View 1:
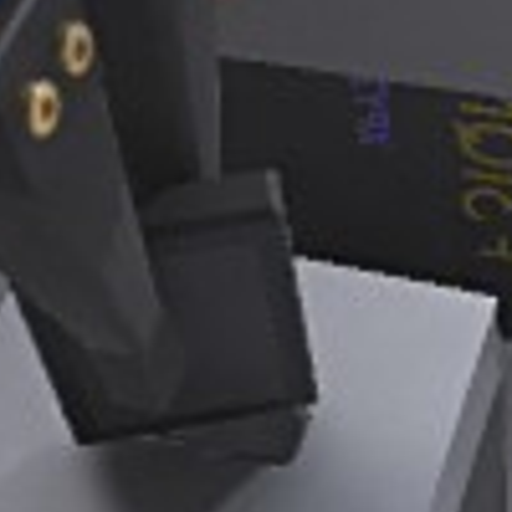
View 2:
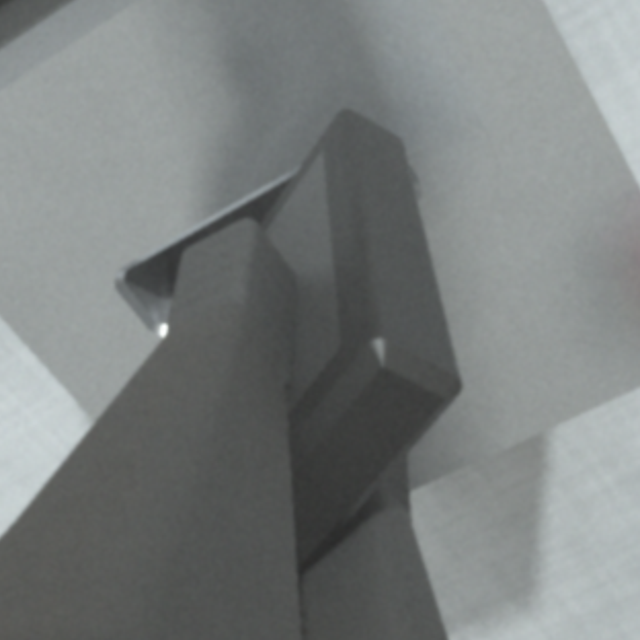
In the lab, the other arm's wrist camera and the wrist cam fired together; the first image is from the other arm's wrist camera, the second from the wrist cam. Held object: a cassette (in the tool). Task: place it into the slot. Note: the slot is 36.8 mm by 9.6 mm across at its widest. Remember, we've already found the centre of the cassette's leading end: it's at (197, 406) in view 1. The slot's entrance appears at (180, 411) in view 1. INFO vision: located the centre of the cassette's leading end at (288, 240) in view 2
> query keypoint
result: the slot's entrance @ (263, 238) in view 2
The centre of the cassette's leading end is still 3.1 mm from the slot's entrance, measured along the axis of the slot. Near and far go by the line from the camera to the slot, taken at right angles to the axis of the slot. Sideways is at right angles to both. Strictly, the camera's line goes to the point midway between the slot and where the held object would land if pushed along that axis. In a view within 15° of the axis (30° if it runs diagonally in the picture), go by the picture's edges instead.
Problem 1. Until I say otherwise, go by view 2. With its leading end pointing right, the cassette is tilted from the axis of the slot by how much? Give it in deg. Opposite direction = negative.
0
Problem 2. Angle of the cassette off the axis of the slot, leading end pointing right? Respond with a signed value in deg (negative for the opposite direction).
0
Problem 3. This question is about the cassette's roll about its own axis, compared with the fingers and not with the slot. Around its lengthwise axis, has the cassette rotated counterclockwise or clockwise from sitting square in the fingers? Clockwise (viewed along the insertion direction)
Counterclockwise
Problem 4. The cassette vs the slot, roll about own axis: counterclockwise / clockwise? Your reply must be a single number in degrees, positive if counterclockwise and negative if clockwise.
26
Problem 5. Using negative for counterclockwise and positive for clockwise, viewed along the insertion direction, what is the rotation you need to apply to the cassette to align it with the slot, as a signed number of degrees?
+26°
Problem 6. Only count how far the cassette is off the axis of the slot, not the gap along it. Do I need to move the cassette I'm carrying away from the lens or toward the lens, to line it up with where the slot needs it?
I need to move it away from the lens.
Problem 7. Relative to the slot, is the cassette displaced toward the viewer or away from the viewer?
Toward the viewer
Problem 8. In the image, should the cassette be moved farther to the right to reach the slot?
No
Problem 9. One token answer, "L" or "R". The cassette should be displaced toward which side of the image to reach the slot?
L
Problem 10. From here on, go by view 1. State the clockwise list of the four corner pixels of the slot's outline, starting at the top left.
(78, 360), (307, 410), (286, 464), (53, 412)
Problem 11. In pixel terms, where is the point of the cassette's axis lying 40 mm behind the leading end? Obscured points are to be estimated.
(147, 241)
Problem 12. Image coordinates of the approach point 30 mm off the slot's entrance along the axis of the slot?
(143, 293)
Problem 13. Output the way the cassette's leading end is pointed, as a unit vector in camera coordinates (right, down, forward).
[0.01, 0.58, 0.81]
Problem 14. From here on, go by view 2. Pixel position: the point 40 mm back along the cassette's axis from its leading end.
(294, 469)
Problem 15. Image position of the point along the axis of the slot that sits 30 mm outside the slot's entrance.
(261, 390)
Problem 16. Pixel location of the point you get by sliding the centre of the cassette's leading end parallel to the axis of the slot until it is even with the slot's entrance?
(288, 227)
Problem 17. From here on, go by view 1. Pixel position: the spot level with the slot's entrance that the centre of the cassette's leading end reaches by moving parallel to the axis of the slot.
(200, 417)
